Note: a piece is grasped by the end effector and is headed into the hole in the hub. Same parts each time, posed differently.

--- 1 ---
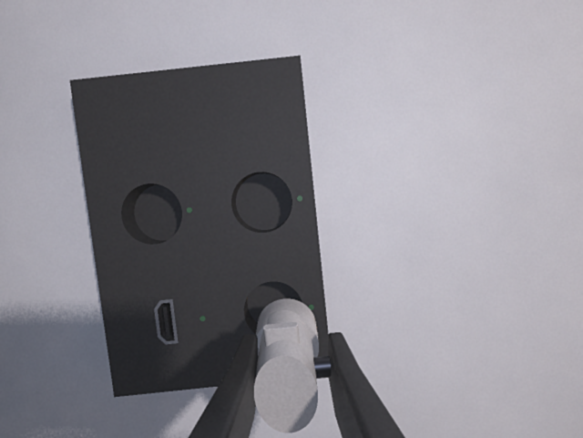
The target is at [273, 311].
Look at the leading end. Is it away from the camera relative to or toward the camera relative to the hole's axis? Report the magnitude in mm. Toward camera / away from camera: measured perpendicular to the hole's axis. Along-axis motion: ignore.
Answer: away, 0.1 mm
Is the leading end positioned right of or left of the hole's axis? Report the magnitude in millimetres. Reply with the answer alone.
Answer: right, 5.0 mm
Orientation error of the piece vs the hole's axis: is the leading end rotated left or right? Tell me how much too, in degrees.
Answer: left, 1°

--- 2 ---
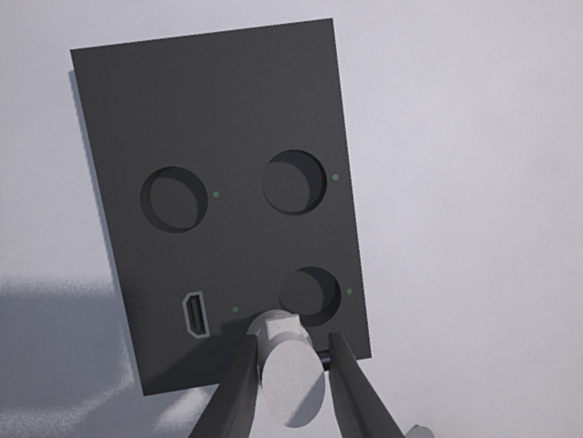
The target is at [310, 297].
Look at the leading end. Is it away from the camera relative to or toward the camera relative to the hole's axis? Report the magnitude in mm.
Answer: away, 9.1 mm
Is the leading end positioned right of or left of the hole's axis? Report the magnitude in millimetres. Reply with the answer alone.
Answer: left, 14.5 mm
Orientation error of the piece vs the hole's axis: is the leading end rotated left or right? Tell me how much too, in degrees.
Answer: left, 7°

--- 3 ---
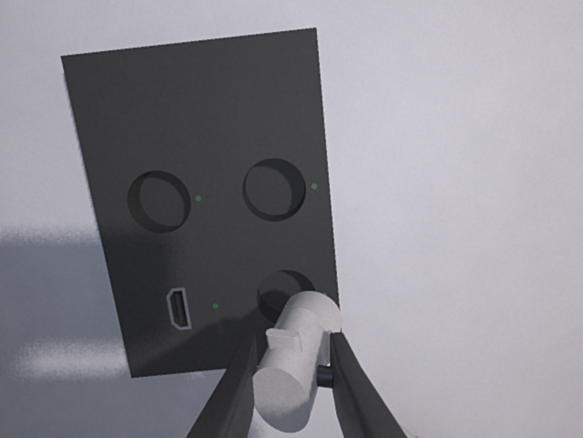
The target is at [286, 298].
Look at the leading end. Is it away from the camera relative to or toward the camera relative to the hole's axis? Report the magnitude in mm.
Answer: toward, 0.1 mm
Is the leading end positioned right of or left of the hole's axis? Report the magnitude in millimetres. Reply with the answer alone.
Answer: right, 9.1 mm
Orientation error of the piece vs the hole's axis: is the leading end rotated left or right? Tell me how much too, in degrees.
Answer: right, 18°

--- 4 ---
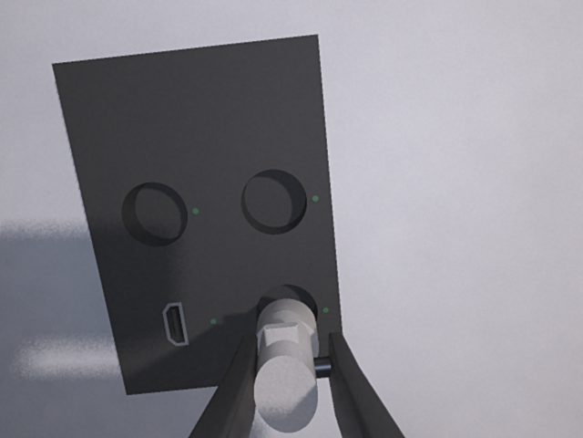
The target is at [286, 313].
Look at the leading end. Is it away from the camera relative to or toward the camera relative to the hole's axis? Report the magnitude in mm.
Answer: 0.0 mm
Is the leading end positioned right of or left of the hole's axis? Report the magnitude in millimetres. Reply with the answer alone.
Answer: 0.0 mm
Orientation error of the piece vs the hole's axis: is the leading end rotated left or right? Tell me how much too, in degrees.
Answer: 0°

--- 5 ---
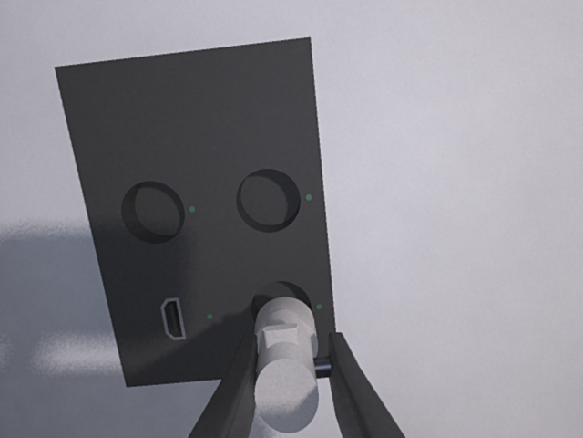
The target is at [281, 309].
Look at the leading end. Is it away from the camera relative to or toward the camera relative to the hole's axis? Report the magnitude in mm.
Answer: toward, 1.0 mm
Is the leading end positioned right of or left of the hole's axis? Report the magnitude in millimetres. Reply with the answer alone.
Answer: right, 1.7 mm
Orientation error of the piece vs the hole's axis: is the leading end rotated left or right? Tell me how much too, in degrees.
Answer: left, 3°

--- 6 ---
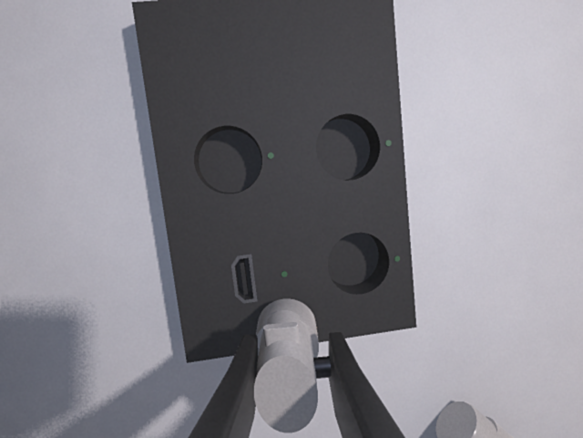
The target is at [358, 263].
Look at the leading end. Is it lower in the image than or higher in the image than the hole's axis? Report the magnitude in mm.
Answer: lower, 19.1 mm
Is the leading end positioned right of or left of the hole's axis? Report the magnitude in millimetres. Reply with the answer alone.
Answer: left, 26.0 mm
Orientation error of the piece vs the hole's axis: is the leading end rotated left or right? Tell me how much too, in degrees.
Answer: right, 6°

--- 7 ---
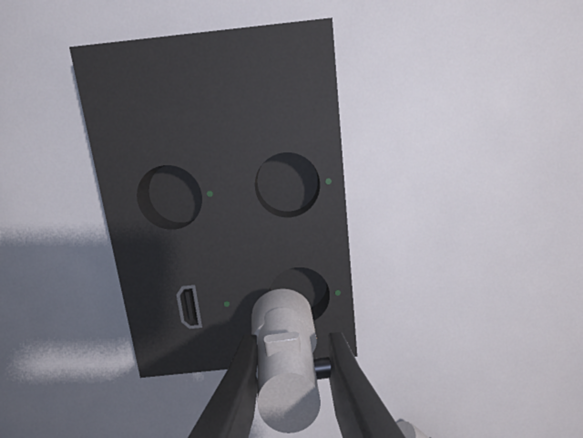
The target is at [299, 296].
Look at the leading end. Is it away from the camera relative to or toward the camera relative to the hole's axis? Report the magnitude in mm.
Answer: away, 0.6 mm
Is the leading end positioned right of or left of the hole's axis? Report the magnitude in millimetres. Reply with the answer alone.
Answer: left, 6.3 mm
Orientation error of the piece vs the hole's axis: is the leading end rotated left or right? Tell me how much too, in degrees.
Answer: left, 4°

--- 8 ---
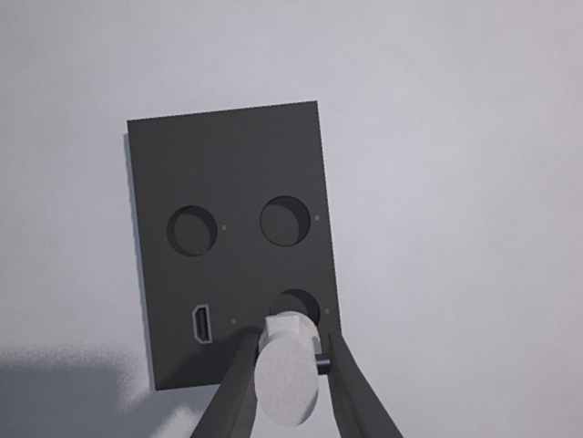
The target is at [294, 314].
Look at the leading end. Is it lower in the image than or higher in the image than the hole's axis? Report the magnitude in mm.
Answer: higher, 0.5 mm
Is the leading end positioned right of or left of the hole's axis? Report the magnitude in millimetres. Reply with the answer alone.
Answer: left, 2.0 mm
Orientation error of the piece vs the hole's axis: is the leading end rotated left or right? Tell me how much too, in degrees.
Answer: right, 1°
